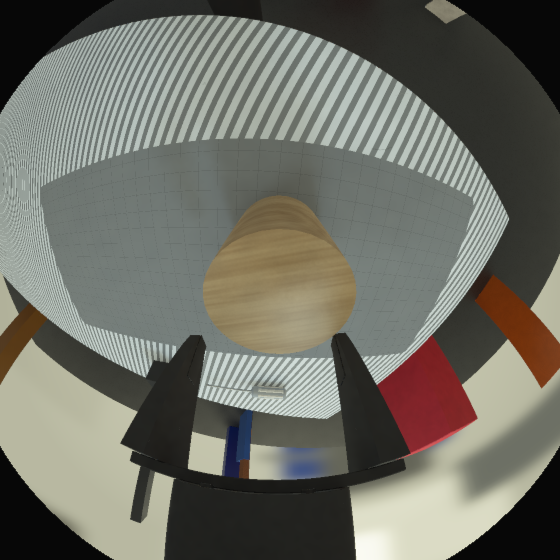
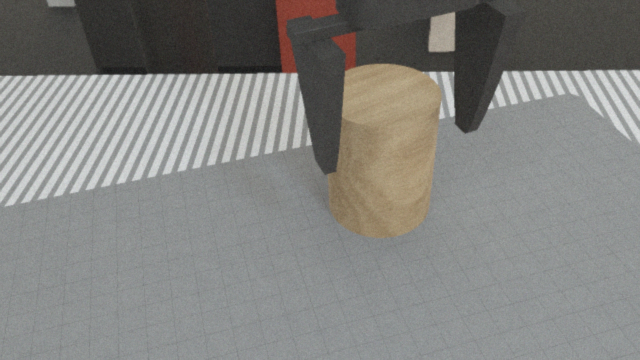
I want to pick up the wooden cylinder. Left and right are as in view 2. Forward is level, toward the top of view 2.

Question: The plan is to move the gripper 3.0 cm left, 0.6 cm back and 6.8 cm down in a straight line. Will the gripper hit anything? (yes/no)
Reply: yes
